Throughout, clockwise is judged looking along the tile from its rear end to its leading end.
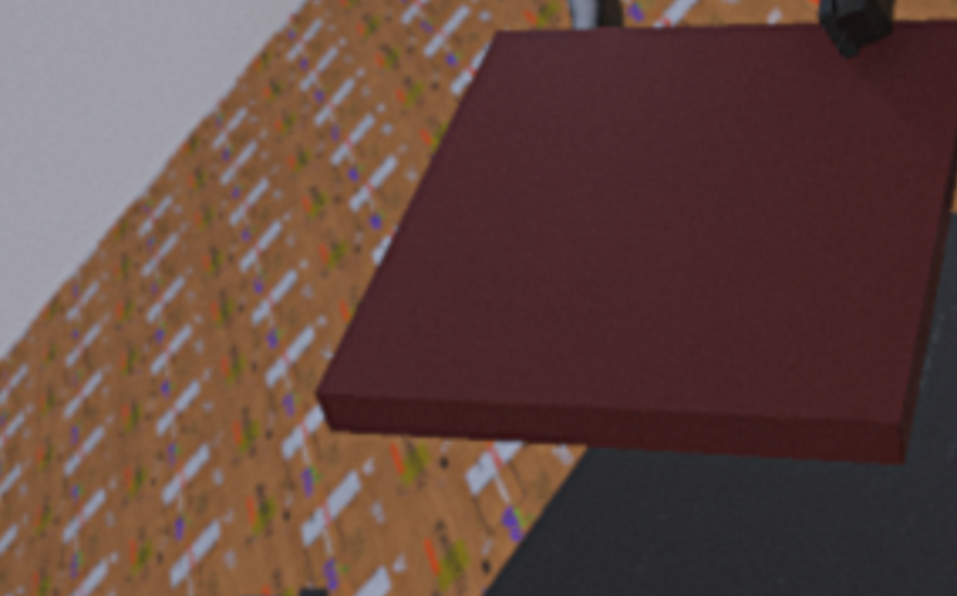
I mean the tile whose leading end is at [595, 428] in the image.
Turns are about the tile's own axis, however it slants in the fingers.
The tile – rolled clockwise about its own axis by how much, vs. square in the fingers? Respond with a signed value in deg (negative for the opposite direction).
-22
